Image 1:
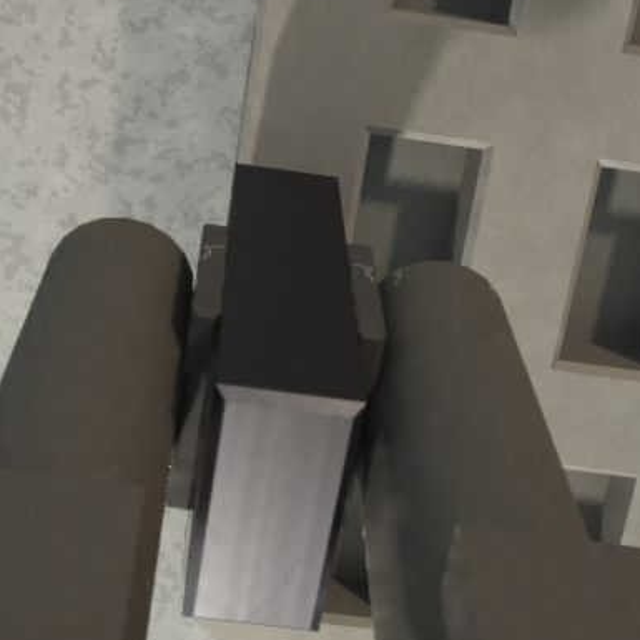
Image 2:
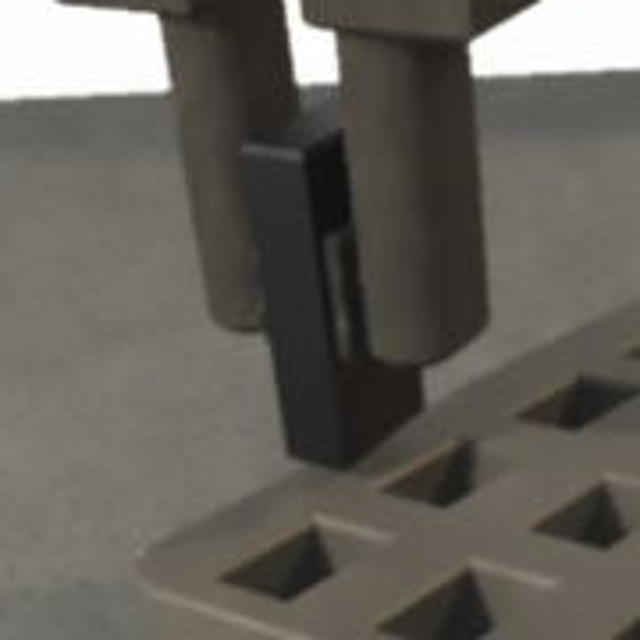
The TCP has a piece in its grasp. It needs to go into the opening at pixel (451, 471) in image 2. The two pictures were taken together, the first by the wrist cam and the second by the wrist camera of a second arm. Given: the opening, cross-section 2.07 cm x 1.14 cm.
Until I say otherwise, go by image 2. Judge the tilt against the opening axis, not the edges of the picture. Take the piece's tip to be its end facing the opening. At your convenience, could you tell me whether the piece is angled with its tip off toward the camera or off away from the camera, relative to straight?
Away
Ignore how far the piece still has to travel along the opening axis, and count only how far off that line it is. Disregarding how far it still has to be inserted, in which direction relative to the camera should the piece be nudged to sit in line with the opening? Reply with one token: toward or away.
toward
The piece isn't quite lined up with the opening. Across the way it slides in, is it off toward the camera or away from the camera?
away
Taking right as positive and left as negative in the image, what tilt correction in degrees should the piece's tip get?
-5.2°
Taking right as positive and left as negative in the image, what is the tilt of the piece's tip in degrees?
5.2°
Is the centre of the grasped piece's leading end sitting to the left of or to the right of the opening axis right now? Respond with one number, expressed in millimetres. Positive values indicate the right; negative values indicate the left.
-12.6
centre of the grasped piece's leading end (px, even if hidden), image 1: (272, 258)
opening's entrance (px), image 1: (409, 244)
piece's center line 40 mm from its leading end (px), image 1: (270, 499)
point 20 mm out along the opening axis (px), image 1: (439, 304)
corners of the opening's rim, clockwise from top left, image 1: (371, 134), (484, 151), (446, 348), (337, 333)
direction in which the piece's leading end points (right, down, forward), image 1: [0.00, -0.44, 0.90]
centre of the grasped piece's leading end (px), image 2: (357, 436)
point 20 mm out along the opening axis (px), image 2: (452, 323)
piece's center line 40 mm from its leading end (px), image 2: (320, 143)
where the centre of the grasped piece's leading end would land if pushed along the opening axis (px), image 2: (358, 456)
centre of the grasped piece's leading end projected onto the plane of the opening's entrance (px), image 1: (271, 250)
